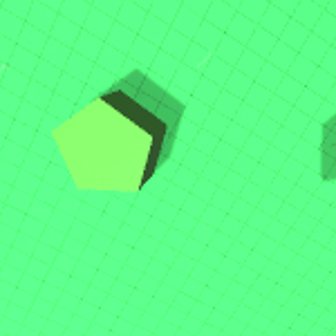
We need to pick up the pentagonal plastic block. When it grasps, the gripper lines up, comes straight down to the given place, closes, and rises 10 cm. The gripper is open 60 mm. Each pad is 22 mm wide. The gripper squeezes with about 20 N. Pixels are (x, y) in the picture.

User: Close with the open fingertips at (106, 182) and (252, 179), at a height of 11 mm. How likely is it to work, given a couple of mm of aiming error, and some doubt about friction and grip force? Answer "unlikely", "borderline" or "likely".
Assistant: unlikely
